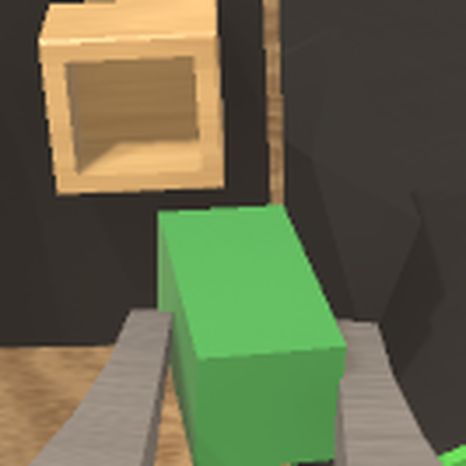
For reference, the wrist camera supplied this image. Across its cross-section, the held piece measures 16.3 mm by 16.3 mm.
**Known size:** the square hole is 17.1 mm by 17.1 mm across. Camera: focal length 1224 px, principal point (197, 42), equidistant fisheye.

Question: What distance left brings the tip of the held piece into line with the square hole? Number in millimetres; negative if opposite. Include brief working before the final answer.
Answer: Tip at (219, 262), square hole at (133, 117)
Gap along the axis ≈ 9.6 mm
Pushed straight in, it lands at (218, 223)
Its miss has a component of 89.7 px right
Scale that way ≈ 7.36 px/mm
Offset = 89.7 / 7.36 = 12.2 mm
Final answer: +12.2
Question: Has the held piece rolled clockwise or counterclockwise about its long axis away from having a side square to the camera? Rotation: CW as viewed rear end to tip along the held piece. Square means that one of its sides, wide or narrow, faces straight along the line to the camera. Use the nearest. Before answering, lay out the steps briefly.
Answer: Across its tip, its midline runs from (158, 266) to (279, 258)
Square to the camera, that would run from (160, 281) to (277, 242)
So it's rolled about 17° clockwise
Final answer: Clockwise
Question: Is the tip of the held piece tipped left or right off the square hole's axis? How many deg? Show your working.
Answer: Tip at (219, 262)
30 mm back along its center line: (265, 400)
If it were straight, that would be at (221, 409)
The difference has a component of 43.8 px right
At about 8.94 px/mm, that's 43.8 / 8.94 = 4.9 mm
Its rear end leans asin(4.9 / 30) = 9° that way, so its tip points left
Final answer: Left, 9 deg
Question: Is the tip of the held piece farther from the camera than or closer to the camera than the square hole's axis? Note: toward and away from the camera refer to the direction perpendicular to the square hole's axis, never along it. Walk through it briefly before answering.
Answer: Tip at (219, 262), square hole at (133, 117)
Gap along the axis ≈ 9.6 mm
Pushed straight in, it lands at (218, 223)
Its miss has a component of 102.1 px farther from the camera
Scale that way ≈ 6.39 px/mm
Offset = 102.1 / 6.39 = 16.0 mm
Final answer: Farther
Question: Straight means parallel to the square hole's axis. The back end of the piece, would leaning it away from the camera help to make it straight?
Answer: Yes
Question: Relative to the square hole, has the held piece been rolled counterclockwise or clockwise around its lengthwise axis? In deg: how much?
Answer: Clockwise, 5 deg
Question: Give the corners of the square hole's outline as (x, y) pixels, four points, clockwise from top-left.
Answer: (63, 62), (194, 55), (201, 170), (76, 175)
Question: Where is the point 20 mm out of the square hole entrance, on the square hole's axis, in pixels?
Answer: (124, 194)
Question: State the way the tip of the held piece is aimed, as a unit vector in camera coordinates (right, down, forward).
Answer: [-0.16, -0.36, 0.92]
